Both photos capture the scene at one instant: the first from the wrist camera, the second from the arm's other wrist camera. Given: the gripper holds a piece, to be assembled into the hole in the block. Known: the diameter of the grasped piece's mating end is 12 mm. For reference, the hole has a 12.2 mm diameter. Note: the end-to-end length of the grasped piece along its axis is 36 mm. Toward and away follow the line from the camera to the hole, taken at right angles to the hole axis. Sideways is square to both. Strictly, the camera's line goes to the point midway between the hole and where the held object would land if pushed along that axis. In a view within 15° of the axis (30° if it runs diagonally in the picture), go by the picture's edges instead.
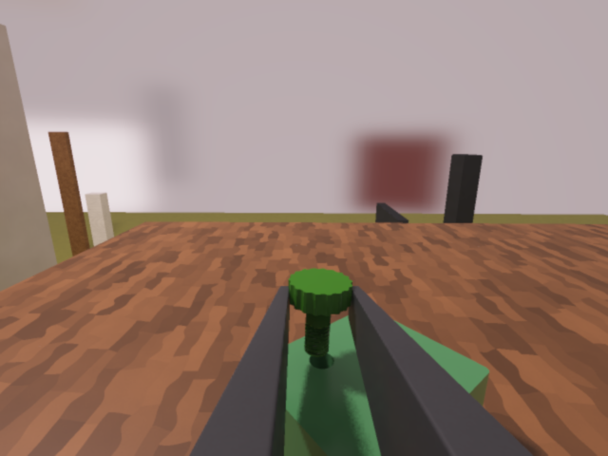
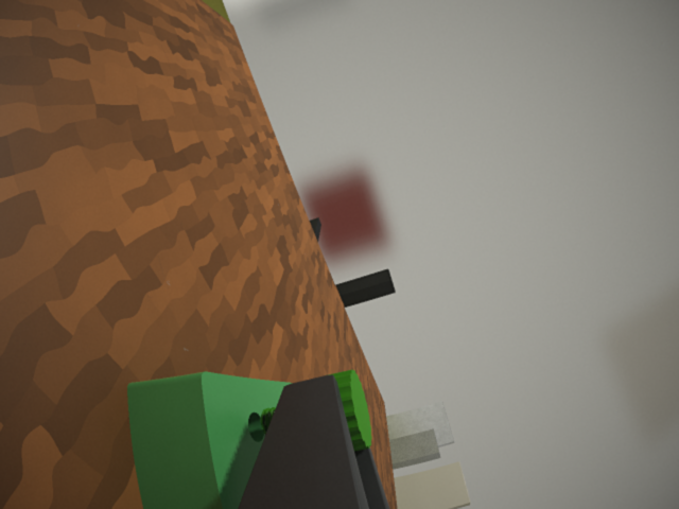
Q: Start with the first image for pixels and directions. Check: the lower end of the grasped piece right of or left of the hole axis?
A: left
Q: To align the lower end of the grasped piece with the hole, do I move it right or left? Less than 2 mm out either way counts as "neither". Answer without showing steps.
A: right
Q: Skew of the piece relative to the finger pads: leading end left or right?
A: left
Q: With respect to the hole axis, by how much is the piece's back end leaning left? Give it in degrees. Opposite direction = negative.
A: -2
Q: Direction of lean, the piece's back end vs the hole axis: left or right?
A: right
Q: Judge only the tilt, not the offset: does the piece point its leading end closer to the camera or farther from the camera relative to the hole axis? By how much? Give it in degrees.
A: closer, 1°
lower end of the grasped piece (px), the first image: [316, 349]
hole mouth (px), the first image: [321, 360]
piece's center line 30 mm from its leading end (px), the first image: [319, 292]
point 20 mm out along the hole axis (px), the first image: [322, 323]
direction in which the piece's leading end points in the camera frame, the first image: [-0.04, 0.97, 0.25]
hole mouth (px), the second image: [256, 427]
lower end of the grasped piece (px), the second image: [267, 423]
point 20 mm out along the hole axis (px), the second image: [303, 421]
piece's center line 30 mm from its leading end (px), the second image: [345, 411]
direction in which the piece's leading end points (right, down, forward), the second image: [-0.96, 0.27, 0.11]
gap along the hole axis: 6.6 mm
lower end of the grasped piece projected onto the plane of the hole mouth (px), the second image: [252, 425]
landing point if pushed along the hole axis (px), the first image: [316, 361]
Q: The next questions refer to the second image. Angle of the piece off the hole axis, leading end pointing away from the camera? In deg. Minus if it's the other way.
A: -2
